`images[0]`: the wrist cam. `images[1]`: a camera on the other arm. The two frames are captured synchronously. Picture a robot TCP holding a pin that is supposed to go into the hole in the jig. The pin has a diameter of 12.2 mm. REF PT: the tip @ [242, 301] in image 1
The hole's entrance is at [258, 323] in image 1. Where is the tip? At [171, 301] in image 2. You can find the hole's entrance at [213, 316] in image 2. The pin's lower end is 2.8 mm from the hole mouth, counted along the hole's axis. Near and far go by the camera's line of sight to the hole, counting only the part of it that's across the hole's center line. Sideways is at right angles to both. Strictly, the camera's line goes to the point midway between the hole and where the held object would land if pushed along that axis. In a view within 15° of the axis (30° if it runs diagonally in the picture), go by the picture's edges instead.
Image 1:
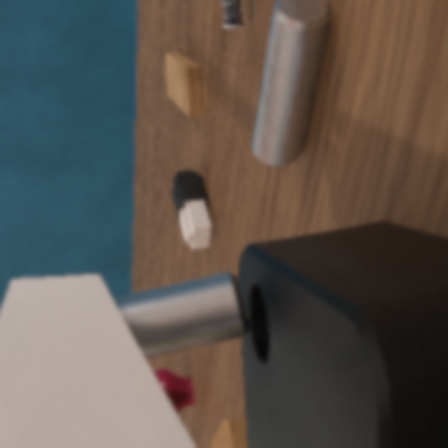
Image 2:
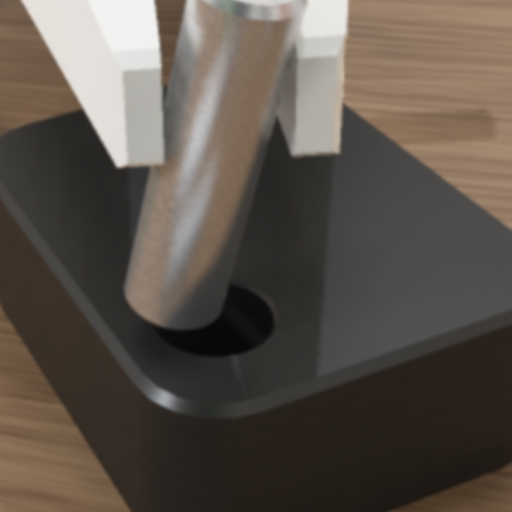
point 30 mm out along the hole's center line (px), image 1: [80, 343]
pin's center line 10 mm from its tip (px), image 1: [184, 316]
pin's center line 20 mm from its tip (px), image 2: [203, 172]
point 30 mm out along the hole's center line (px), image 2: [211, 107]
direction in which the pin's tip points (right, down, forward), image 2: [-0.10, 0.80, 0.60]
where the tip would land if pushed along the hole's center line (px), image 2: [172, 319]
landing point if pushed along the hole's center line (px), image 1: [259, 299]
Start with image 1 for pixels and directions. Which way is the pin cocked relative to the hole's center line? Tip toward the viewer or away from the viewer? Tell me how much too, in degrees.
toward, 10°
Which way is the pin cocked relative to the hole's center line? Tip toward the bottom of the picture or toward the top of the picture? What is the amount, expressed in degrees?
up, 7°
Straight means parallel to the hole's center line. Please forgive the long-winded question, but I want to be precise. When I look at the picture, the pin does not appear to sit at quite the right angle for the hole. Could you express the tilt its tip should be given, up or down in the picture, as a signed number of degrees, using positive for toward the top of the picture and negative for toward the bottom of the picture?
-7°
